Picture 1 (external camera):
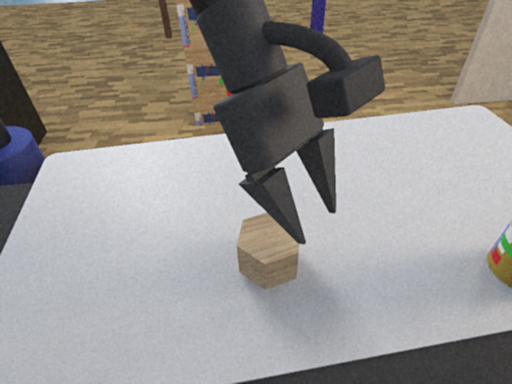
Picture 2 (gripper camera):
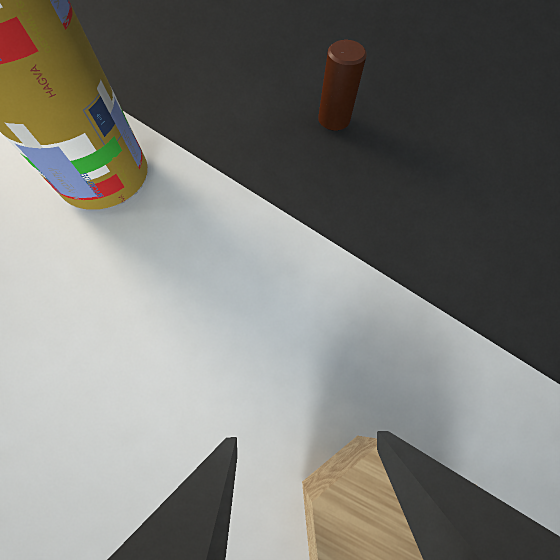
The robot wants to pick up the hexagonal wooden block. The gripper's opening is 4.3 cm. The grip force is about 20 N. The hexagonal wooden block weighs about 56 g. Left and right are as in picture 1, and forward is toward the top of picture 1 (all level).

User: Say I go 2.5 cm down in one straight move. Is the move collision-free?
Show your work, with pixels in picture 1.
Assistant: Path of the gripper's tip: [318, 227] to [315, 245]
Height above the table: 4.7 cm to 2.2 cm
After 0.7 cm, a finger hits the hexagonal wooden block at [298, 249].
Answer: No.
